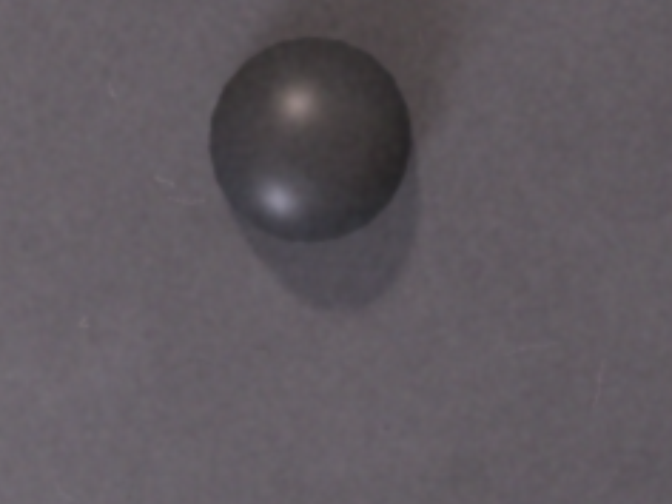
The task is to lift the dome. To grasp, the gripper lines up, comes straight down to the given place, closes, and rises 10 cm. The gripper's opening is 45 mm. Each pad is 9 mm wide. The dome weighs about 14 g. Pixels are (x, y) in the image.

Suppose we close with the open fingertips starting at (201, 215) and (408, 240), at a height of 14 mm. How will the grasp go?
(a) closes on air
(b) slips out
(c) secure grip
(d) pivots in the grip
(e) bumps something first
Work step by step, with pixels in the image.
Way in: clear.
The fingers overlap it by 6 mm from their tips.
They meet a corner or a slope.
That's too steep for friction to hold.
Answer: b
